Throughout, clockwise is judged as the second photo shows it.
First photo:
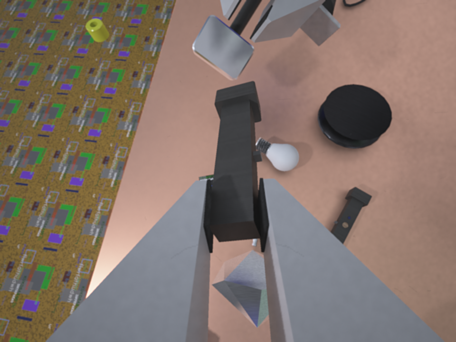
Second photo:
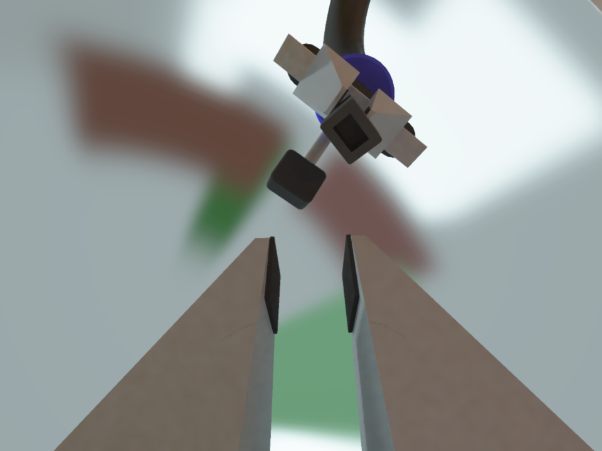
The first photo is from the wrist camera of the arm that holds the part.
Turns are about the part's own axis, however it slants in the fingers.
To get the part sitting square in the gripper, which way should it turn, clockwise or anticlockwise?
anticlockwise
